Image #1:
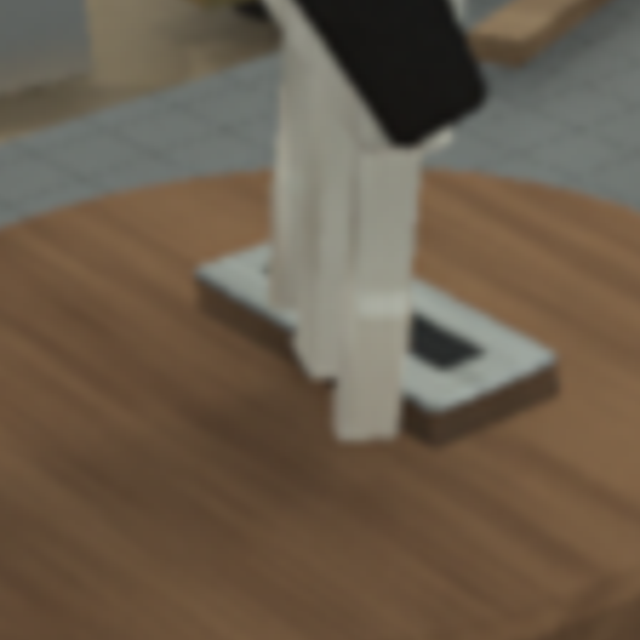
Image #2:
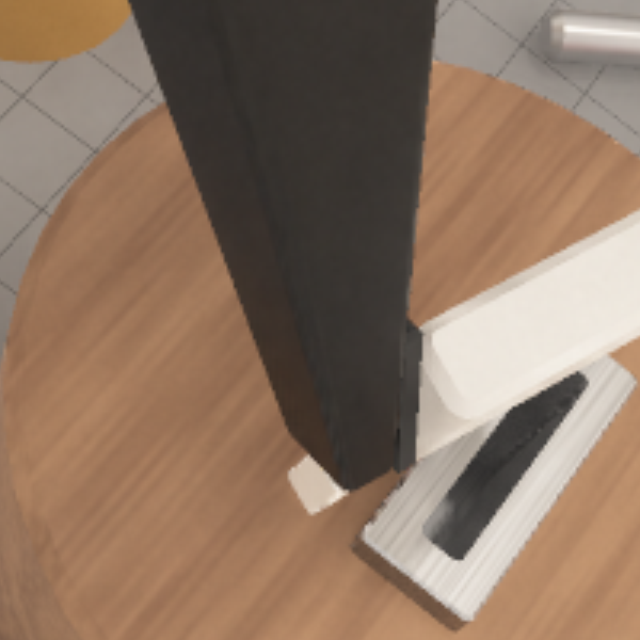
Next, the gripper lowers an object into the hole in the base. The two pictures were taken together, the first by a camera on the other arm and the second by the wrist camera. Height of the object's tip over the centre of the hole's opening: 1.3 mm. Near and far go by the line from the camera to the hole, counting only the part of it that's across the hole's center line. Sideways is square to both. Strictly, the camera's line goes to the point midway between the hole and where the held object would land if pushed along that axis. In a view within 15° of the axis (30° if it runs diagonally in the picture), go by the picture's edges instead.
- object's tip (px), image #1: (330, 364)
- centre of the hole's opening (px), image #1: (371, 310)
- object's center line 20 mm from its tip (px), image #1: (345, 158)
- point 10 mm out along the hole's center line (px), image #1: (363, 211)
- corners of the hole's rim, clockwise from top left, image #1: (257, 269), (305, 252), (491, 352), (442, 373)
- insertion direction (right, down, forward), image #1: [-0.03, 0.88, 0.48]
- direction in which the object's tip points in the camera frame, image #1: [-0.16, 0.86, 0.48]
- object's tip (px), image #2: (396, 440)
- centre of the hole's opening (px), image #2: (507, 453)
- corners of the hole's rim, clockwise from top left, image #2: (552, 350), (591, 381), (459, 564), (417, 531)
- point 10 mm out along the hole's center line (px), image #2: (546, 416)
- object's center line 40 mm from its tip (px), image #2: (565, 313)
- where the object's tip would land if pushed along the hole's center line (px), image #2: (392, 445)
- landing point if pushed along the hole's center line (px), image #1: (331, 377)

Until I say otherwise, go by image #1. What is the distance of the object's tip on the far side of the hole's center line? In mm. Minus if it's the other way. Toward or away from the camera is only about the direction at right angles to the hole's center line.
-12.3

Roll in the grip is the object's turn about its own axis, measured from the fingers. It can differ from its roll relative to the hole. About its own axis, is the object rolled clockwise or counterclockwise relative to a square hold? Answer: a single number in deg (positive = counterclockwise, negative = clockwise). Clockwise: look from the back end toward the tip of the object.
0

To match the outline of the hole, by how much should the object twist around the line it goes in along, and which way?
Anticlockwise, 21°.

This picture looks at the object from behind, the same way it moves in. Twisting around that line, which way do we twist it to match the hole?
Counterclockwise.

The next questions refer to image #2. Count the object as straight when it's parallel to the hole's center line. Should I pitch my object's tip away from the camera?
No.
